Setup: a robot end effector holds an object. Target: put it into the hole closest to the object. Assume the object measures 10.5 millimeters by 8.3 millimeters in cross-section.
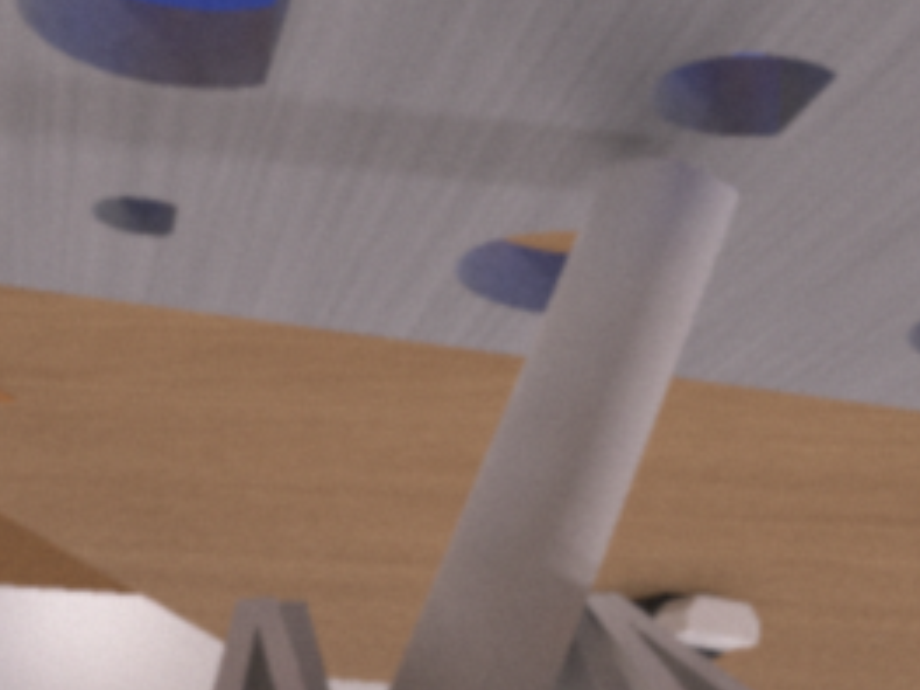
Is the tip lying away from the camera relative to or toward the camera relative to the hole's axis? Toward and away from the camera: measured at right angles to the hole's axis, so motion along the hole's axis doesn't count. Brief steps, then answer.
Tip at (675, 206), hole at (747, 97)
Gap along the axis ≈ 2.9 mm
Pushed straight in, it lands at (677, 167)
Its miss has a component of 70.2 px away from the camera
Scale that way ≈ 6.32 px/mm
Offset = 70.2 / 6.32 = 11.1 mm
Final answer: Away

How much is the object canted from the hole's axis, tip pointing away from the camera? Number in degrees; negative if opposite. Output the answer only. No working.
+16

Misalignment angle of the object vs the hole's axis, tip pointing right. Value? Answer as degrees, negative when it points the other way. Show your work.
Tip at (675, 206)
30 mm back along its center line: (527, 583)
If it were straight, that would be at (650, 646)
The difference has a component of 120.5 px left
At about 16.47 px/mm, that's 120.5 / 16.47 = 7.3 mm
Its tail end leans asin(7.3 / 30) = 14° that way, so its tip points right
Final answer: +14

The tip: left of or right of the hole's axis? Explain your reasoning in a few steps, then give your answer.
Tip at (675, 206), hole at (747, 97)
Gap along the axis ≈ 2.9 mm
Pushed straight in, it lands at (677, 167)
Its miss has a component of 66.7 px left
Scale that way ≈ 16.06 px/mm
Offset = 66.7 / 16.06 = 4.2 mm
Final answer: Left
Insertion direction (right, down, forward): [0.12, -0.96, 0.25]
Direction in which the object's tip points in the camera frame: [0.42, -0.81, 0.41]
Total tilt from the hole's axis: 21 degrees
